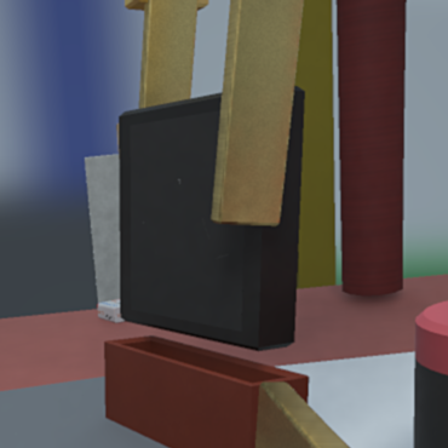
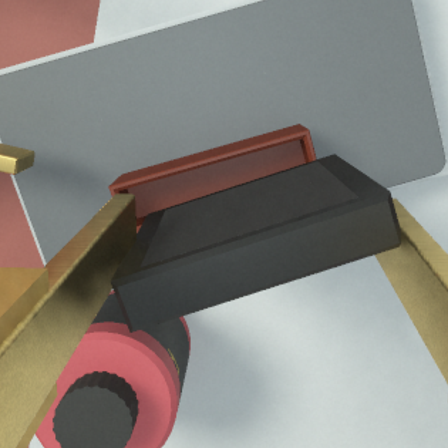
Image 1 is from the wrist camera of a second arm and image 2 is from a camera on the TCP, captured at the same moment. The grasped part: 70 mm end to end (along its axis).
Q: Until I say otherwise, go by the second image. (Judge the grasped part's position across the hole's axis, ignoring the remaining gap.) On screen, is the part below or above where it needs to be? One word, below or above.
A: below

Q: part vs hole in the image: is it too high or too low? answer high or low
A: low

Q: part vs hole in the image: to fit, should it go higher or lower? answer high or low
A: high

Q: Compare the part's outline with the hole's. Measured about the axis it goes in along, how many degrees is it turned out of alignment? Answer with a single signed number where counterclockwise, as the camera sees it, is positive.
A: +2 degrees

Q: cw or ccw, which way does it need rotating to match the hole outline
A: cw

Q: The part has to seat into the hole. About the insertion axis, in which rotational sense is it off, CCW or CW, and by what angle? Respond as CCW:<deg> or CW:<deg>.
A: CCW:2

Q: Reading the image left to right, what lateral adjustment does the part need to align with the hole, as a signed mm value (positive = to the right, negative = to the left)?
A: -10.9 mm

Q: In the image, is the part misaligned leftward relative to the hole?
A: No

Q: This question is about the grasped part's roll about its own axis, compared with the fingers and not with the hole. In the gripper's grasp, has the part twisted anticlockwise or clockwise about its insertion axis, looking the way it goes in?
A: Anticlockwise

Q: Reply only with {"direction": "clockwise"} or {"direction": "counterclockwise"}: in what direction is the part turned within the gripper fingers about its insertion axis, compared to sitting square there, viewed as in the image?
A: {"direction": "counterclockwise"}

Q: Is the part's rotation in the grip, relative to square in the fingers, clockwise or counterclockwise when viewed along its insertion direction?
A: Counterclockwise
